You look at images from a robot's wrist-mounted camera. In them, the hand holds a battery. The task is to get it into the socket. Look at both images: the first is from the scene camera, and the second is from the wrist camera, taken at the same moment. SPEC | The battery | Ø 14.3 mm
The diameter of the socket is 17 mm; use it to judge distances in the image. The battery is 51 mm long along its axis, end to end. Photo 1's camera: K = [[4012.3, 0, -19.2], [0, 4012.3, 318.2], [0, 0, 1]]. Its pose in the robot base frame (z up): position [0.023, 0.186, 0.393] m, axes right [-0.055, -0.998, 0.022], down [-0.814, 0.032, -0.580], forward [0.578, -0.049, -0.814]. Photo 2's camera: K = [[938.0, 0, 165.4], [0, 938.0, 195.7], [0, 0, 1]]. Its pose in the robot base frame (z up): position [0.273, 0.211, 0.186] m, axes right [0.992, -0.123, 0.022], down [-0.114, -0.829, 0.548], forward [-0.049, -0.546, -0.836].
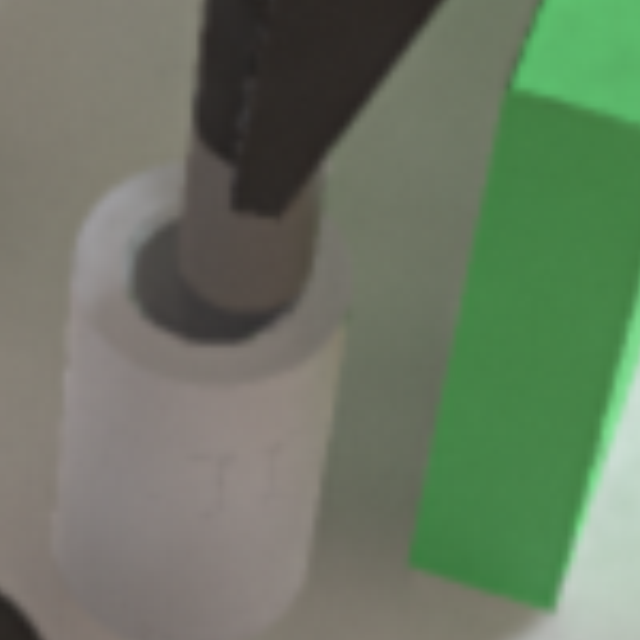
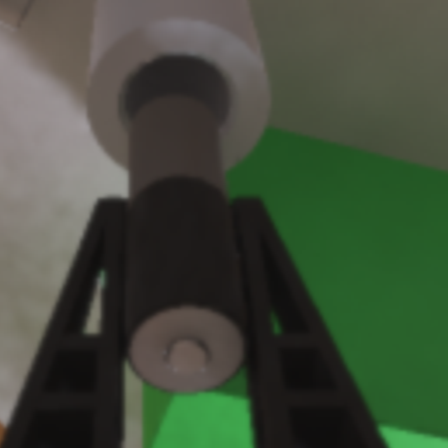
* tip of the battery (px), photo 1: [245, 258]
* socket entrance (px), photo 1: [213, 271]
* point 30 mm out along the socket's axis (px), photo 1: [233, 92]
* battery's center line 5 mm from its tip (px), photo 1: [249, 229]
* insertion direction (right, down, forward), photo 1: [-0.02, 0.58, 0.81]
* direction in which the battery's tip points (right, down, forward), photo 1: [-0.02, 0.58, 0.81]
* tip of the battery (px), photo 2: [174, 134]
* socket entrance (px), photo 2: [178, 105]
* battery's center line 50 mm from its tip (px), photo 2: [187, 351]
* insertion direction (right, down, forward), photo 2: [-0.02, -0.55, 0.84]
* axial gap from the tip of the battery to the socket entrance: 0.4 cm
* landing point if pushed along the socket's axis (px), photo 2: [173, 123]
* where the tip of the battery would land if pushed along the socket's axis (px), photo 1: [242, 278]
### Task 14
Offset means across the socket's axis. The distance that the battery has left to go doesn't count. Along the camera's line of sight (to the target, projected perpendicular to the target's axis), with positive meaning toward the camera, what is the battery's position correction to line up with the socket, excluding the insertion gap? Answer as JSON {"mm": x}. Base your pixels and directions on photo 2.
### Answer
{"mm": 3}
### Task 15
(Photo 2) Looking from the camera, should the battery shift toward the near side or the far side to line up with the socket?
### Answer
Near side
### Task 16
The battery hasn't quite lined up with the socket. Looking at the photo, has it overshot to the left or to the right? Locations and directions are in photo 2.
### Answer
It has overshot to the left.
